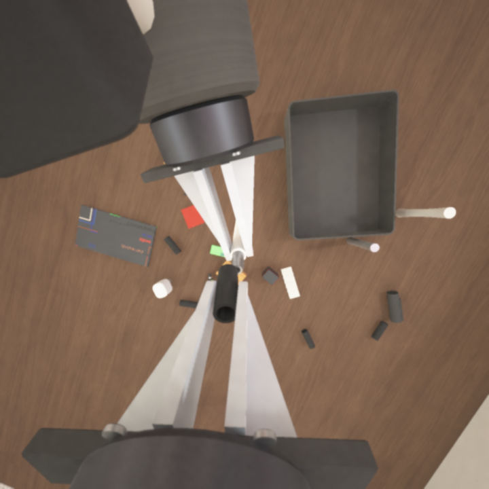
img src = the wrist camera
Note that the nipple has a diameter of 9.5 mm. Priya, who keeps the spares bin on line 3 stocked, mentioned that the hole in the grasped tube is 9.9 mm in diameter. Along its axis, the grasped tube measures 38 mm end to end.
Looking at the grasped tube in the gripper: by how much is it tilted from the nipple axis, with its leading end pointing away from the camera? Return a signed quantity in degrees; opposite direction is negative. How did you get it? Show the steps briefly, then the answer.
Leading end at [228, 272]
30 mm back along its center line: [226, 302]
If it were straight, that would be at [223, 301]
The difference has a component of 0.6 px away from the camera
At about 1.45 px/mm, that's 0.6 / 1.45 = 0.4 mm
Its tail end leans asin(0.4 / 30) = 1° that way, so its leading end points towards the camera
So: -1

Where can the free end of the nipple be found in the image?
[237, 270]

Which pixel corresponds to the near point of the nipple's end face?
[237, 265]

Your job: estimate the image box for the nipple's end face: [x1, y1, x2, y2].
[231, 265, 242, 274]

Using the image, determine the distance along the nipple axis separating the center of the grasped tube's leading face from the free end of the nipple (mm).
1.2

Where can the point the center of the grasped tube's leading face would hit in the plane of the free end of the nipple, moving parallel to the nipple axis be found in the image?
[228, 271]
